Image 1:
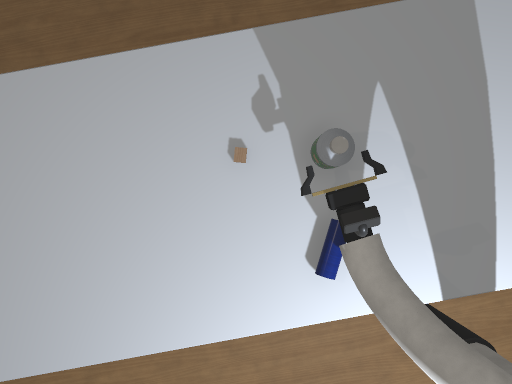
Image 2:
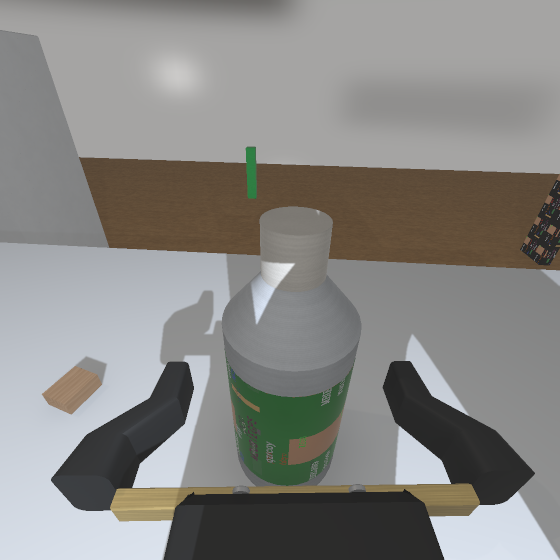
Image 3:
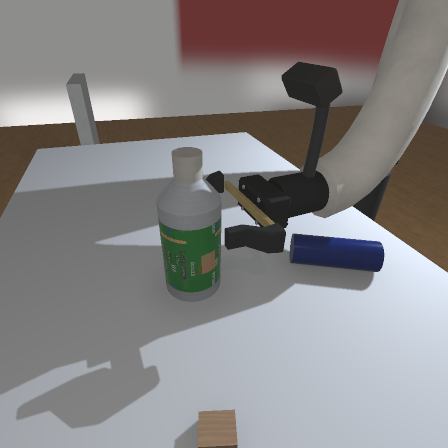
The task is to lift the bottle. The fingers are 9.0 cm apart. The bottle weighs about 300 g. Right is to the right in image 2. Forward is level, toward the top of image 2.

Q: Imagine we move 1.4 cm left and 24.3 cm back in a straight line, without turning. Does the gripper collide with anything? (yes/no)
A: no
